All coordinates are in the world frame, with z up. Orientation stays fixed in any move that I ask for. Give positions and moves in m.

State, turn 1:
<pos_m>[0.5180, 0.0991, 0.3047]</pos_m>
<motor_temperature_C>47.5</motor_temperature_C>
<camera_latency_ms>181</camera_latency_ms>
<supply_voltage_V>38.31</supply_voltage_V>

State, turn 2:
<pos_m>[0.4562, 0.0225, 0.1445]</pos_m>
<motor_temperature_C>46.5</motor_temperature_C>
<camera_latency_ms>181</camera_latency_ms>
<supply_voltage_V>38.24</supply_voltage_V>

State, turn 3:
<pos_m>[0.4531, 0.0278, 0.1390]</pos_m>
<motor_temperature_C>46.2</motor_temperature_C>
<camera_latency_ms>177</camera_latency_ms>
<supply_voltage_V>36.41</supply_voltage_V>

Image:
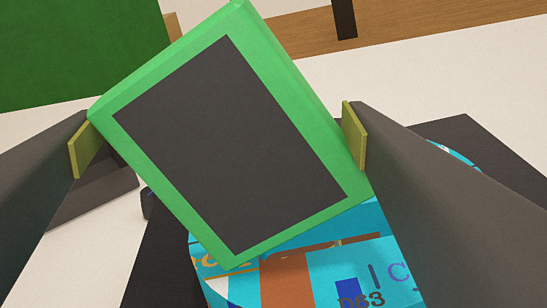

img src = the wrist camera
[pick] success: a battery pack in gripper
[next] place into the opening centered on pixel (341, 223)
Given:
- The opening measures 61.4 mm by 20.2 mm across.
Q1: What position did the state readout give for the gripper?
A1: [0.4531, 0.0278, 0.1390]

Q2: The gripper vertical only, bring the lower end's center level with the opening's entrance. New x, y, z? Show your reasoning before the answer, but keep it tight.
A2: Now at [0.4531, 0.0278, 0.1390]
Move by [0.0000, 0.0000, -0.0115]
x: 0.4531 + 0.0000 = 0.4531
y: 0.0278 + 0.0000 = 0.0278
z: 0.1390 - 0.0115 = 0.1275
Answer: [0.4531, 0.0278, 0.1275]

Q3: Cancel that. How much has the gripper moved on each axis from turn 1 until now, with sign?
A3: [-0.0649, -0.0713, -0.1657]
